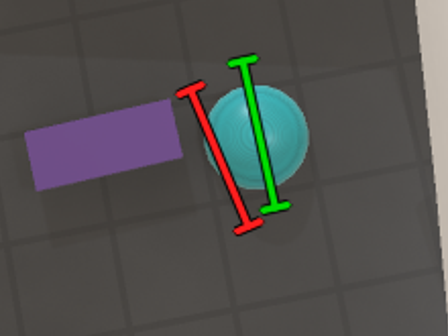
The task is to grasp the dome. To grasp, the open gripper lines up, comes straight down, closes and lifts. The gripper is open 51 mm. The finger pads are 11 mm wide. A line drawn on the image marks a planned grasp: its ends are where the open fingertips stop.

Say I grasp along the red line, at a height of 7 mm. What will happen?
It slips out as the fingers close.
